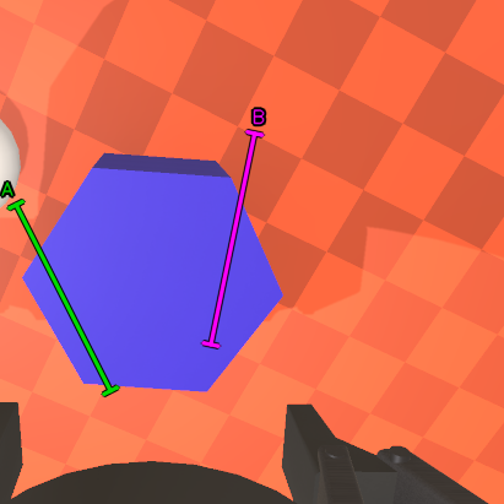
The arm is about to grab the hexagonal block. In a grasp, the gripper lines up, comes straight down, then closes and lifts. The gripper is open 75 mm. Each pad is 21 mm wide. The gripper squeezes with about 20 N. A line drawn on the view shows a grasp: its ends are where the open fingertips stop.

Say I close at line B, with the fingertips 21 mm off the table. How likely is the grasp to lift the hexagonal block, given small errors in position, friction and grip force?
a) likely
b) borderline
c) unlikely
c
